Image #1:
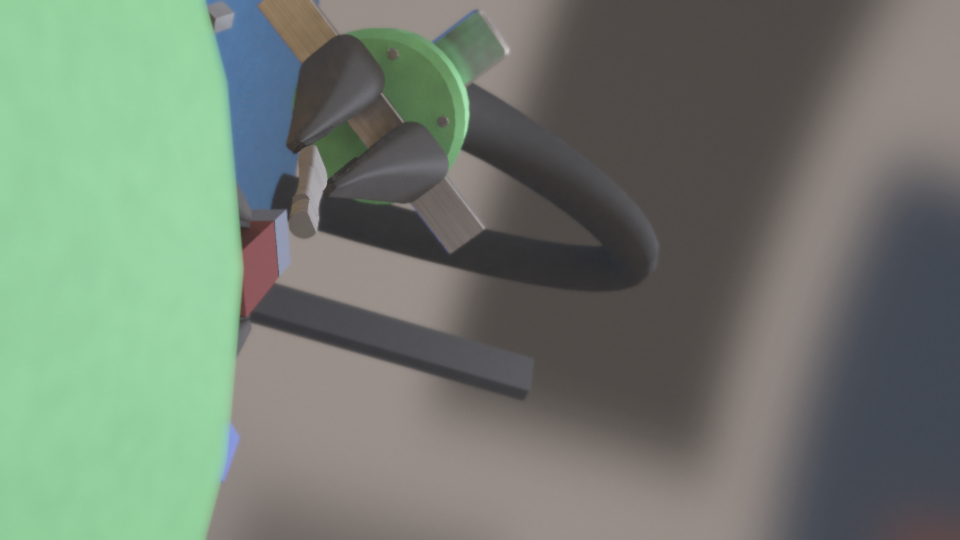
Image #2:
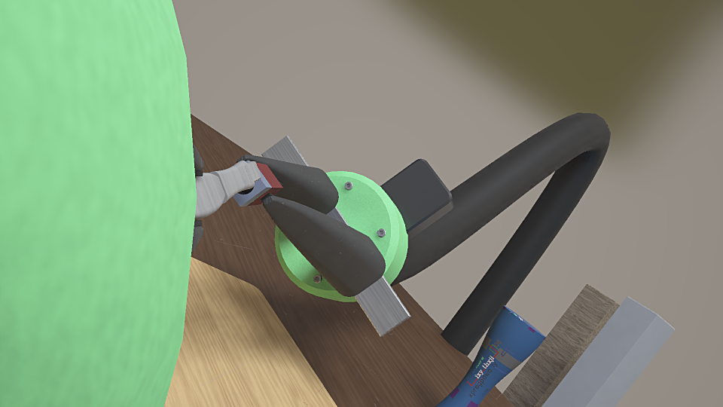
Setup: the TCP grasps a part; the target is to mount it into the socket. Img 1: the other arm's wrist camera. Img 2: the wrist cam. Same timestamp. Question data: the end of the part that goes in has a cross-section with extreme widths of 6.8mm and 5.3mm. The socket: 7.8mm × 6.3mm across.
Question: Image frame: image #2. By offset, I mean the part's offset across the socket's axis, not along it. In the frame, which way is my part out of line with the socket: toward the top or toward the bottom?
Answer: top

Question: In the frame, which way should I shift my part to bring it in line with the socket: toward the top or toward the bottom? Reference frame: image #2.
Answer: bottom

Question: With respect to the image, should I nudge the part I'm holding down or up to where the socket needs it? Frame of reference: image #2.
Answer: down

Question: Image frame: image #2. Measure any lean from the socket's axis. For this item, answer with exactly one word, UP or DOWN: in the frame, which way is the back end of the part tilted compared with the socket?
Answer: DOWN

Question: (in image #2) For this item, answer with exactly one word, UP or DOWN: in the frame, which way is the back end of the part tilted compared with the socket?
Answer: DOWN

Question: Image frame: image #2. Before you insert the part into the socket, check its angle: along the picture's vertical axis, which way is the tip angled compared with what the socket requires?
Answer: Up

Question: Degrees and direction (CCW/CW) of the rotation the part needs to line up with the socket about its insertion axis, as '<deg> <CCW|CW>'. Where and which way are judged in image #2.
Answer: 17.1 CCW

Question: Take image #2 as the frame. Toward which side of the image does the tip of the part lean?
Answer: Right

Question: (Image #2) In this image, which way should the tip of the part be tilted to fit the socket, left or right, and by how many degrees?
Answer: Left, 4.0 degrees

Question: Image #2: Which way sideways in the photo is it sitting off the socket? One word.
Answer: right

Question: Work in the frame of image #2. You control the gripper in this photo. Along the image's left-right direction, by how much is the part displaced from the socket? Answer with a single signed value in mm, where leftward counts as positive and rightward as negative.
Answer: -5.7 mm
